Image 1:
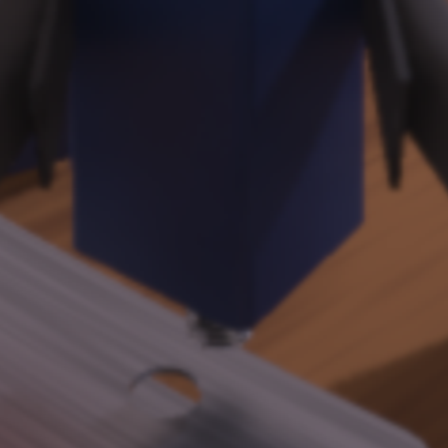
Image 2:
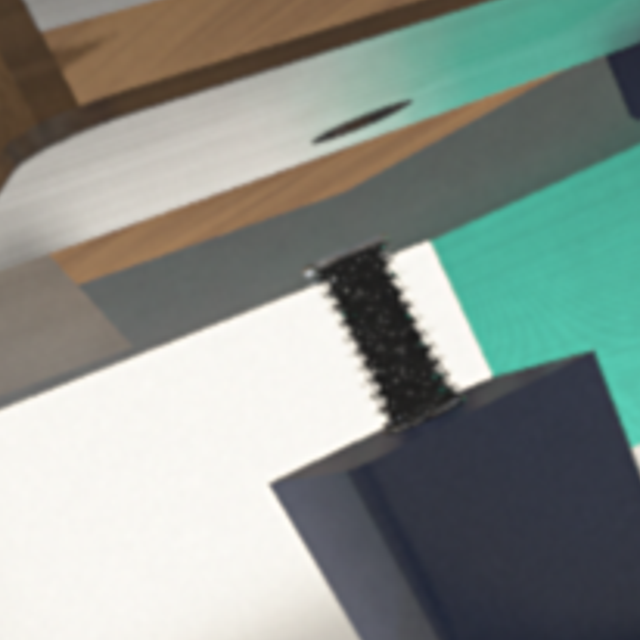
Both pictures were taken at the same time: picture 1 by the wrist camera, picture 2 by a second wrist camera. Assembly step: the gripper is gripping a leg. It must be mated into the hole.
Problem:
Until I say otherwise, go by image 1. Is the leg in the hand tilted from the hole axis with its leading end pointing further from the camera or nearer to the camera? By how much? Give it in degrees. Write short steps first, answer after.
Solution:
If it were straight, the leg would be seen about 46° from end-on
It's seen about 46° from end-on
Its rear end leans 46 - 46 = 0°
Answer: 0°
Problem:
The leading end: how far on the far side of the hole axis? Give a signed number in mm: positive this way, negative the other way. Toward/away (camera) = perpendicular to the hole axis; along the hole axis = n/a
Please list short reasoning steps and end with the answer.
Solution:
Image 1: leading end at [219, 329], hole at [165, 392]
Image 2: leading end at [345, 251], hole at [362, 122]
Let g be the gap along the axis, d the offset away from image 1's camera, and s the offset to the right in image 1
s ≈ 8.1 mm
In image 1 it looks 9.0 mm out along the axis: 0.69 g + 0.73 d - 0.02 s = 9.0
In image 2 it looks 10.7 mm out along the axis: 0.99 g + 0.11 d + 0.03 s = 10.7
Solving: g = 10.2 mm, d = 2.9 mm
Answer: 2.9
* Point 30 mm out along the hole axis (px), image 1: [159, 241]
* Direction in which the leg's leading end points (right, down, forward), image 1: [0.00, 0.90, 0.43]
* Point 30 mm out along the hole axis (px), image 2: [494, 404]
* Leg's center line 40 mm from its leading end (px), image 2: [511, 592]
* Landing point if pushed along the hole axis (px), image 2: [298, 155]
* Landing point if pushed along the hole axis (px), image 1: [219, 376]
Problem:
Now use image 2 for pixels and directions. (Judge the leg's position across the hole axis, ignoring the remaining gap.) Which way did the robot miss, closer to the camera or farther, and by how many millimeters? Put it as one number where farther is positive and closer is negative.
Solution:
+5.0 mm
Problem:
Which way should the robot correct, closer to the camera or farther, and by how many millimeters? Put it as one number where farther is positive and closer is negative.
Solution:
-5.0 mm
